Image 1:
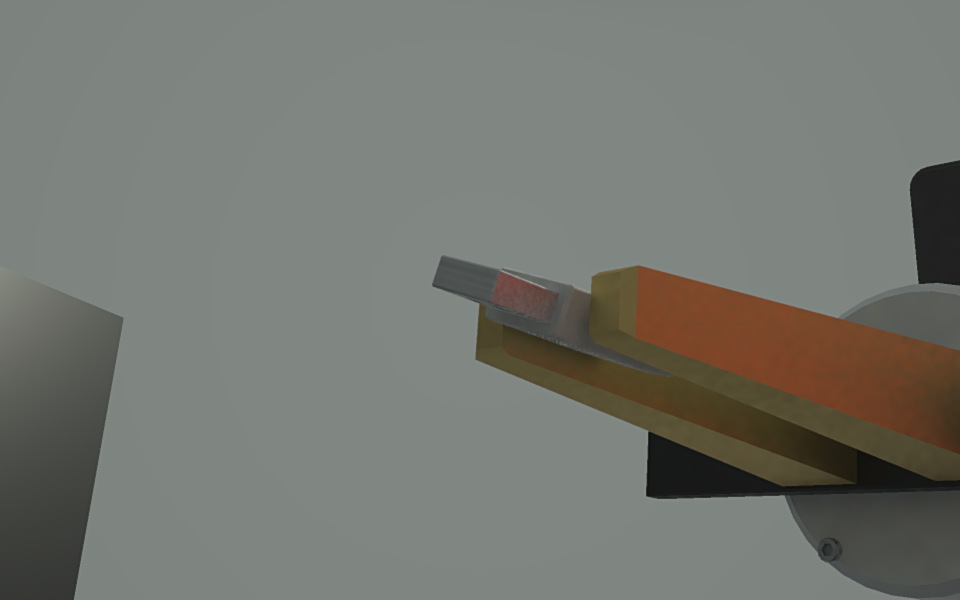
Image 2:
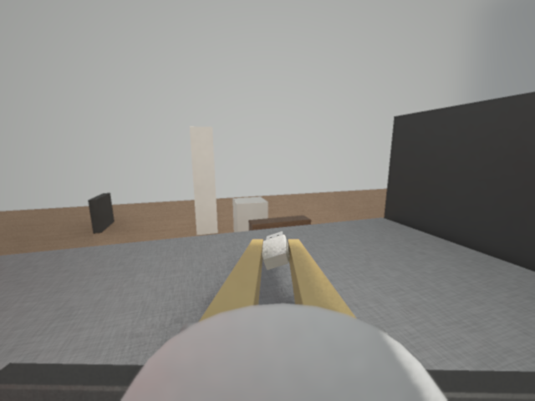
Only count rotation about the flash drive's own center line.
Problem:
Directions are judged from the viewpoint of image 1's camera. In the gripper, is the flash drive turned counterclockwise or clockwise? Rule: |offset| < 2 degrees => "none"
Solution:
clockwise
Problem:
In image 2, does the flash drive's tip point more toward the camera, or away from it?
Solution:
away
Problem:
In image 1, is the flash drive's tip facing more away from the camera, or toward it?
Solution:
toward
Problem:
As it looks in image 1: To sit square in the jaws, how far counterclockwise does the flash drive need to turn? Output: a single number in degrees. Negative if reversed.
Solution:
19
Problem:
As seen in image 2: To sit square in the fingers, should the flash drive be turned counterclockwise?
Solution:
no
